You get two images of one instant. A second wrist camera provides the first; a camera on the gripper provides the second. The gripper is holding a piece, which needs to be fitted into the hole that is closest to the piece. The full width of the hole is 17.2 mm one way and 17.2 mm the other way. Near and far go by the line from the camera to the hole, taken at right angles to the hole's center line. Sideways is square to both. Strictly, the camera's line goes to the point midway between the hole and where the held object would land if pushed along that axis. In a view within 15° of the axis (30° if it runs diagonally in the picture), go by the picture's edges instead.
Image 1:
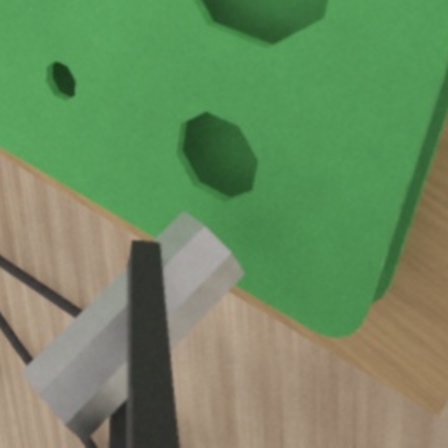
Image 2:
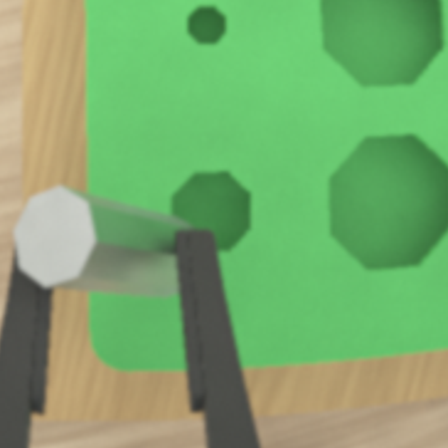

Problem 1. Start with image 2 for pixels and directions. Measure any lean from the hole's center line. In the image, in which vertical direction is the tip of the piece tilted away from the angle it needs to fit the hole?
Down
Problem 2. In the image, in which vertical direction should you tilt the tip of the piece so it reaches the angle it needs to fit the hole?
Up
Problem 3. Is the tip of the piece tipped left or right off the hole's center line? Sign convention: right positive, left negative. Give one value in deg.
30.7
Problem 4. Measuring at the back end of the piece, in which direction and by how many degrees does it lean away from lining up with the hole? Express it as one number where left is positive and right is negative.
+30.7°
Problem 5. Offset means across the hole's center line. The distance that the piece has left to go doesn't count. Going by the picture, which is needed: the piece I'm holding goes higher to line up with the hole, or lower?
higher
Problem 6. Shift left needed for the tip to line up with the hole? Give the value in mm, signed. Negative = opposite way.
-9
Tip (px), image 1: (210, 244)
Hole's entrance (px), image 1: (215, 157)
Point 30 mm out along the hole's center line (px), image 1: (114, 230)
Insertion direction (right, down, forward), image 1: [0.63, -0.32, 0.71]
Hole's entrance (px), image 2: (212, 212)
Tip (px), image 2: (170, 257)
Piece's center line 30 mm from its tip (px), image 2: (82, 241)
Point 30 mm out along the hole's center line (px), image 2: (228, 221)
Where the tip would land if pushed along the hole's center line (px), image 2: (168, 251)
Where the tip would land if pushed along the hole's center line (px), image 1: (243, 216)
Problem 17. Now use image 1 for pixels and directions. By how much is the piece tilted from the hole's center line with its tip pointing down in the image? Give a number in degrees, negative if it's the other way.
-6.4
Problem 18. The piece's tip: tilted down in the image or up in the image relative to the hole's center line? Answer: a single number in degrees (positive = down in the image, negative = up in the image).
-6.4
